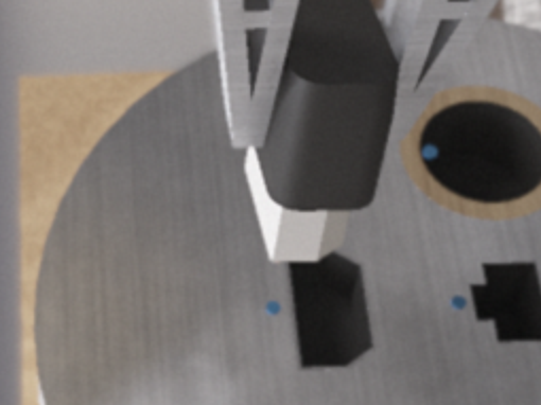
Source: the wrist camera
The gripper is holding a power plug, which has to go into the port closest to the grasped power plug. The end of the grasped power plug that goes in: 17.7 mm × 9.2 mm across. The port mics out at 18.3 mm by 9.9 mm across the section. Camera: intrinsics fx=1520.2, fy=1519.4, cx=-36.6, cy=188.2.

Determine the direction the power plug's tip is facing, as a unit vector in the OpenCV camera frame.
[0.00, 0.76, 0.65]
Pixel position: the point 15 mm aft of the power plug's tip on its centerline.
(312, 119)
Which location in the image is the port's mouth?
(330, 306)
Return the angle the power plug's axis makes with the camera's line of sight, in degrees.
49°
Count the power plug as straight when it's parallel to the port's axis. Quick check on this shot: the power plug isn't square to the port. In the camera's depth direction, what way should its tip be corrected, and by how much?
Away from the camera, 16°
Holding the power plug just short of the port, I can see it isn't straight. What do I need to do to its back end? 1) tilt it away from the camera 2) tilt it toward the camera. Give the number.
2
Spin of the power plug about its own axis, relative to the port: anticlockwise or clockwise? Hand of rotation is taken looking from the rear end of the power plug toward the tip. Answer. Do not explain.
anticlockwise
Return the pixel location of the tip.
(294, 213)
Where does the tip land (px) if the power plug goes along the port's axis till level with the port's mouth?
(278, 300)
